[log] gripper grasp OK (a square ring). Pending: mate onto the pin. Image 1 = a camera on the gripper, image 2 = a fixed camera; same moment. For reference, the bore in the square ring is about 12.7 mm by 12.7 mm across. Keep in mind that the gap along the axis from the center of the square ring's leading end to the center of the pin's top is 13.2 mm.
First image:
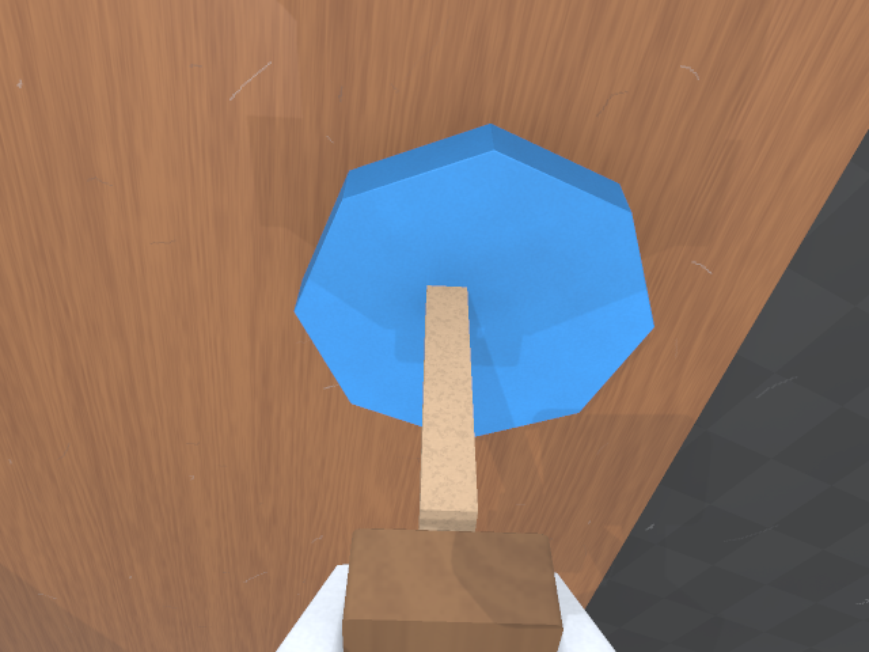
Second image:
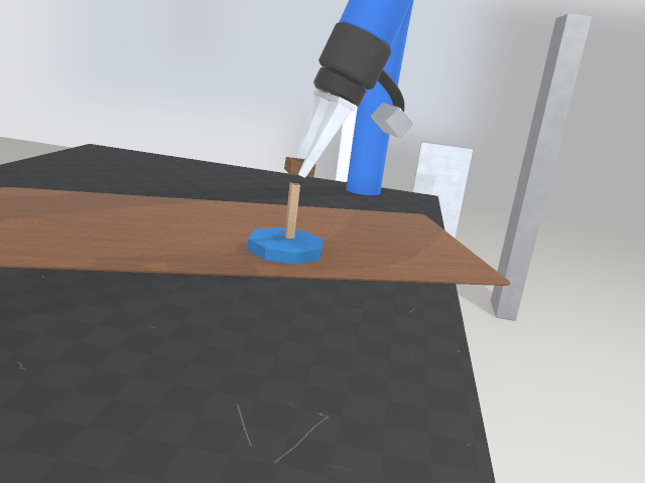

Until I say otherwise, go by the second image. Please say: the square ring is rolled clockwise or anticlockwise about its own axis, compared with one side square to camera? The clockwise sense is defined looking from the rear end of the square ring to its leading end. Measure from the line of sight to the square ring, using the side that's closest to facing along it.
anticlockwise
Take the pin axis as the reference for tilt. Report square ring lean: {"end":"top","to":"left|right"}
{"end":"top","to":"right"}
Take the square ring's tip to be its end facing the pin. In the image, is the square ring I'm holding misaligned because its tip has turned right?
No
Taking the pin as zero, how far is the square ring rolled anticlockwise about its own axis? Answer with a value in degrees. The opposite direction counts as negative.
0
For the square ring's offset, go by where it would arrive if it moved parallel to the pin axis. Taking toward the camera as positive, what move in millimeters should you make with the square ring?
1.4 mm
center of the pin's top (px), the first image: (447, 527)
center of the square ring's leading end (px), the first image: (445, 587)
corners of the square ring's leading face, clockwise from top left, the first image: (352, 526), (550, 532), (525, 638), (356, 634)
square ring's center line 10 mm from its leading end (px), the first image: (446, 648)
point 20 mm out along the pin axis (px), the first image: (448, 639)
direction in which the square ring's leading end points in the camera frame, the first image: [0.00, -0.59, 0.81]
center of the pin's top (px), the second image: (295, 183)
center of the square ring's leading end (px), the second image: (298, 172)
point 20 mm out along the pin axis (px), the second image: (296, 167)
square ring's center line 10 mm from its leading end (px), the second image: (300, 164)
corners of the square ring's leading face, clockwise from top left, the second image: (283, 168), (307, 171), (314, 177), (289, 174)
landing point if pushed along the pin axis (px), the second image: (297, 183)
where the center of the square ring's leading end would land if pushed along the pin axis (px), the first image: (445, 516)
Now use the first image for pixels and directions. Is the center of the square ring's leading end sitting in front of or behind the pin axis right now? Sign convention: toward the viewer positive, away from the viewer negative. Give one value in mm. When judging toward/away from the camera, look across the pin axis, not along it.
3.2
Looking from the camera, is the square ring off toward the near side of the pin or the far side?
Near side
